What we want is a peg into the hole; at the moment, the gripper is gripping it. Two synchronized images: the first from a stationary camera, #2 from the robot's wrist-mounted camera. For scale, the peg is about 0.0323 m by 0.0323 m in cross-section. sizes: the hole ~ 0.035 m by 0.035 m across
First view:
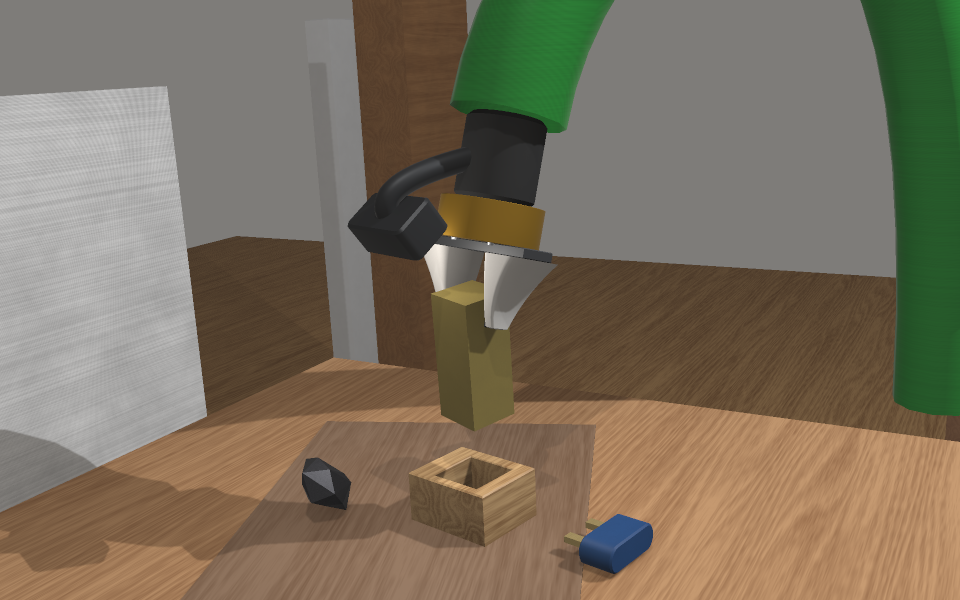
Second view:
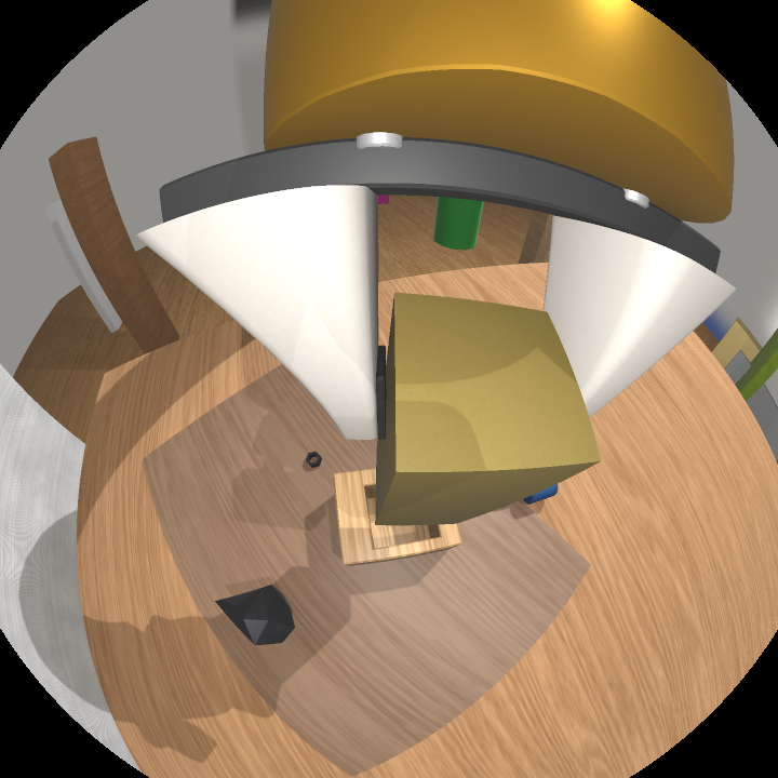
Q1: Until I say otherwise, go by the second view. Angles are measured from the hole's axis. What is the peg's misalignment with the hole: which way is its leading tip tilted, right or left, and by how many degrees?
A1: Left, 4 degrees
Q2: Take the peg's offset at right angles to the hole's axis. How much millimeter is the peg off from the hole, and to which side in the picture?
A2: 3.9 mm to the right
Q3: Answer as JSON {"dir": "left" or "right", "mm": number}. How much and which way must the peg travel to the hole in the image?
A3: {"dir": "left", "mm": 3.9}
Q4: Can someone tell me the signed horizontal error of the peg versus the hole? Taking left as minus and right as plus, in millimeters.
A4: +3.9 mm
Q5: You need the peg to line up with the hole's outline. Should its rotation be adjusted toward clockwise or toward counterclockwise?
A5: It should be adjusted toward counterclockwise.
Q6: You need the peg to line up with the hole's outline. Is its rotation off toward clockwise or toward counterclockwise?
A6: It's off toward clockwise.
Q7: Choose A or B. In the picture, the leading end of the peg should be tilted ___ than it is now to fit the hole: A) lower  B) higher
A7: A
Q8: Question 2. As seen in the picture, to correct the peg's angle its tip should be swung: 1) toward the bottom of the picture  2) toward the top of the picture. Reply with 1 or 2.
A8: 1
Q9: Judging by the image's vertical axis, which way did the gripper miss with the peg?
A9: Up
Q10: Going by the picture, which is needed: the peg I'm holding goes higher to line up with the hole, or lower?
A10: lower
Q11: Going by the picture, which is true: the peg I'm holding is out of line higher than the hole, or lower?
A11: higher
